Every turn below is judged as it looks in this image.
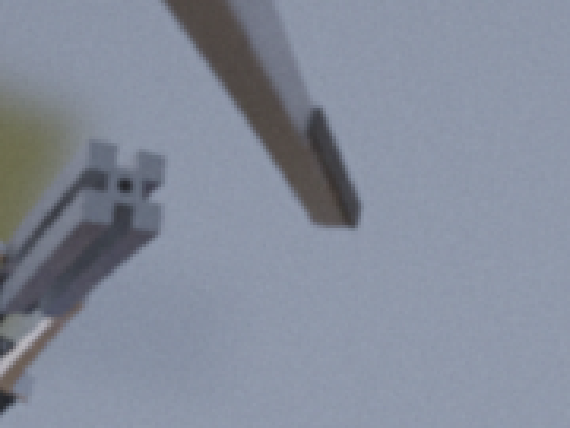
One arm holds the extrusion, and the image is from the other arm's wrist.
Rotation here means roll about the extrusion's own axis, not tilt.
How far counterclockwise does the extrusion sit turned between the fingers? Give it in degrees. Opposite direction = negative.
25
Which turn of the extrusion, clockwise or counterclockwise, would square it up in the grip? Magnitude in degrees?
clockwise, 25°
